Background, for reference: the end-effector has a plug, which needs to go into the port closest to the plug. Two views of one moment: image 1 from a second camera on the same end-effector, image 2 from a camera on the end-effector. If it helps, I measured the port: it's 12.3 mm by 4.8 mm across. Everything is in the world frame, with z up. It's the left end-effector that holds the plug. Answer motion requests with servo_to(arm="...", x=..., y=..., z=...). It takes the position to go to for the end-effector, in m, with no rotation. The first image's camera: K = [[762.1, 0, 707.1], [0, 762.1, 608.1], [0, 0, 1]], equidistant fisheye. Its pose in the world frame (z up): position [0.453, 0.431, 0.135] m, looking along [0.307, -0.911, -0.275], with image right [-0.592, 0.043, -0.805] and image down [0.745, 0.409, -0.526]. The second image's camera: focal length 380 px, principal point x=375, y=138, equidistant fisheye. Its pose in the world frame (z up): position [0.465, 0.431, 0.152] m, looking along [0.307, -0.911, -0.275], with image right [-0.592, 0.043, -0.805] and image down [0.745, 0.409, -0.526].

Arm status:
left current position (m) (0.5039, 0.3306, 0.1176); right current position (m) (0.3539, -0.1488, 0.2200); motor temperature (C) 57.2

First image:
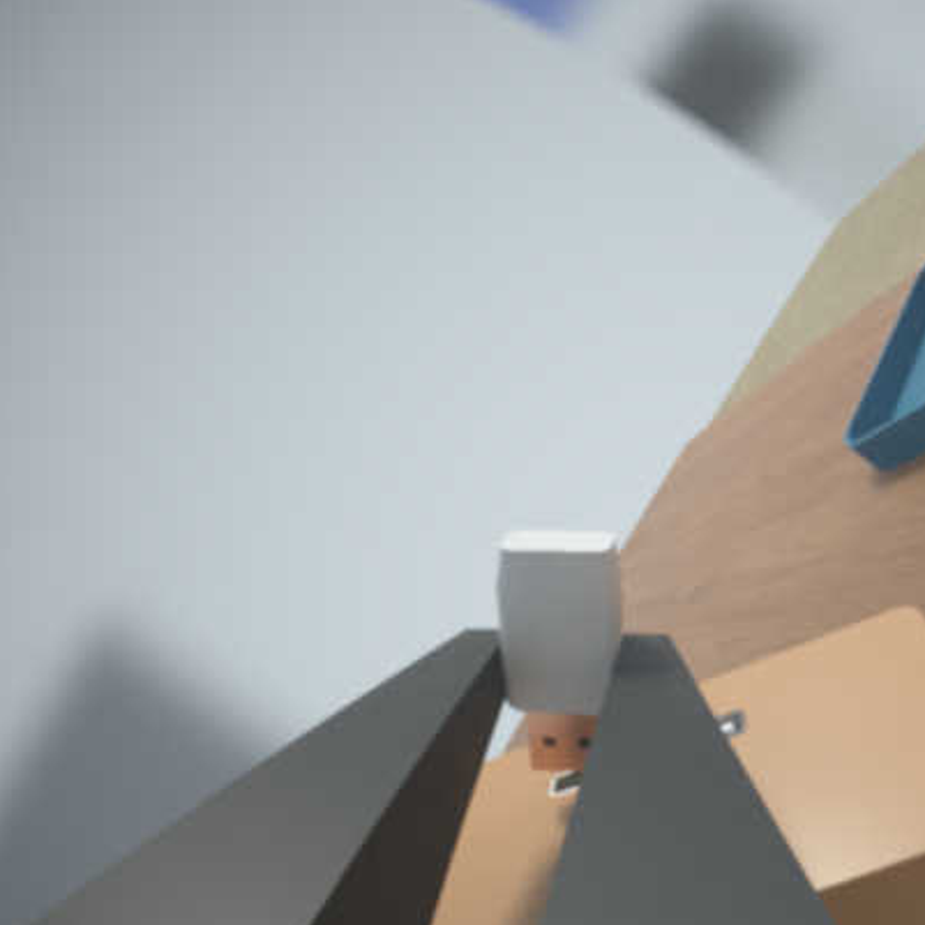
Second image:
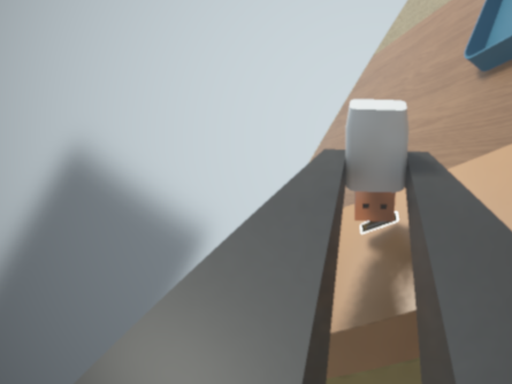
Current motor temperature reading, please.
57.2 C

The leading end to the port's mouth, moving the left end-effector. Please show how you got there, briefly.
Now at (0.5039, 0.3306, 0.1176)
Move by (0.0029, -0.0037, -0.0043)
x: 0.5039 + 0.0029 = 0.5068
y: 0.3306 - 0.0037 = 0.3269
z: 0.1176 - 0.0043 = 0.1133
=> servo_to(arm="left", x=0.5068, y=0.3269, z=0.1133)
